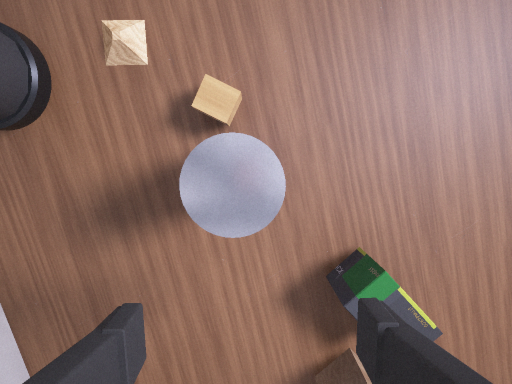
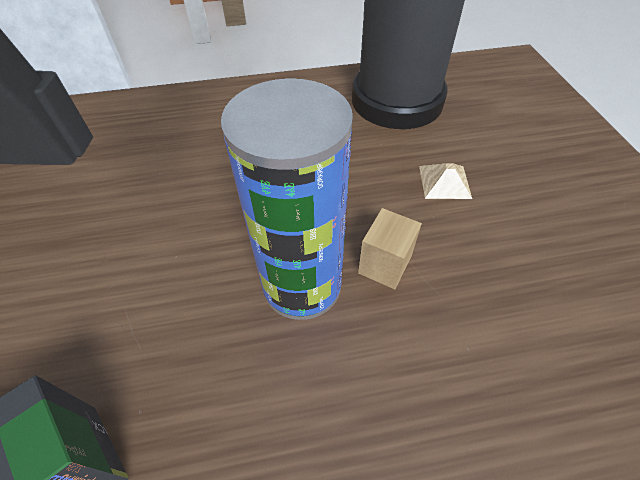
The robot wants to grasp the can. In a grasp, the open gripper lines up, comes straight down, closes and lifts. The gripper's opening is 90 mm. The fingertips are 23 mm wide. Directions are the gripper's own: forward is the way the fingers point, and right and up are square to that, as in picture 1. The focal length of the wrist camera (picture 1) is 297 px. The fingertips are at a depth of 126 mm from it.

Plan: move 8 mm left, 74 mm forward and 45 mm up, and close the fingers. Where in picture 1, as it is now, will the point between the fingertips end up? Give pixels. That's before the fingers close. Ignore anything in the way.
(237, 196)

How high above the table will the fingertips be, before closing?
91 mm

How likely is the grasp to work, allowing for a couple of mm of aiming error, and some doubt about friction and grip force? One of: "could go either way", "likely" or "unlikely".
likely
